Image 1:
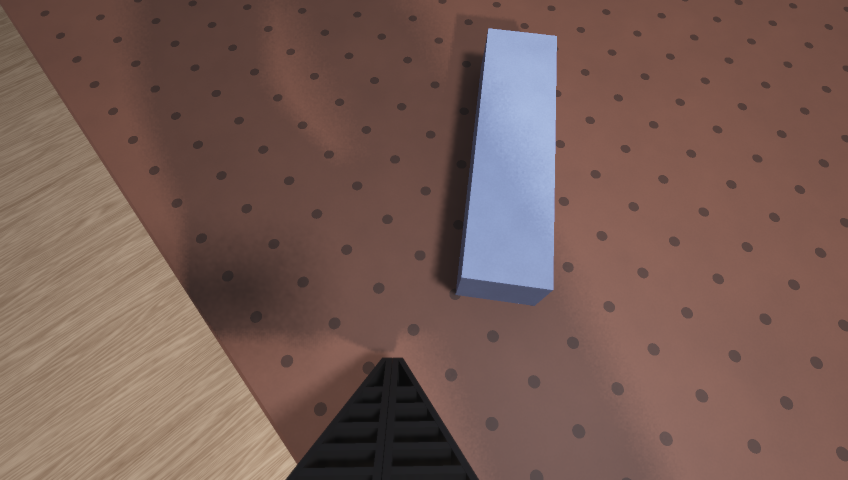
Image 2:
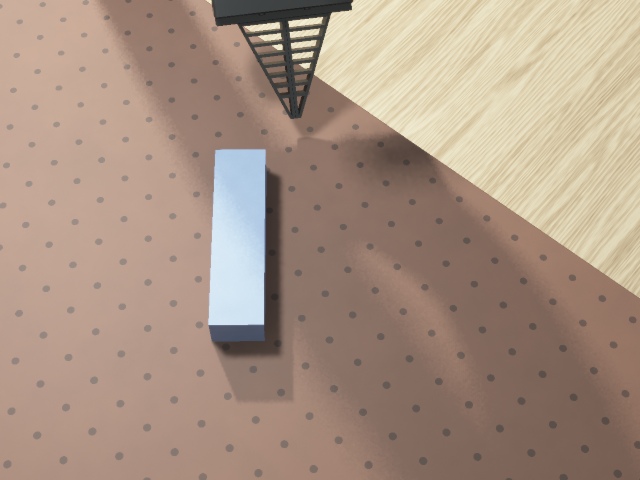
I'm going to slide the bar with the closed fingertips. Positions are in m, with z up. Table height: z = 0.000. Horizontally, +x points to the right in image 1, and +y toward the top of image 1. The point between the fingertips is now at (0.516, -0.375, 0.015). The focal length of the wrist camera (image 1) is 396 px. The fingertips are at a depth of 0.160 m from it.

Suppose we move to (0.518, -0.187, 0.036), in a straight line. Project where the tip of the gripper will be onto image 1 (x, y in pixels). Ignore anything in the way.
(405, 0)

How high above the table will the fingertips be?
0.036 m

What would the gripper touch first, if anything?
Nothing

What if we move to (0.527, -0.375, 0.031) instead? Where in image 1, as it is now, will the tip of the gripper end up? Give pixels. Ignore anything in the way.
(419, 368)

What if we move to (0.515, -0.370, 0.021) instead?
(389, 358)
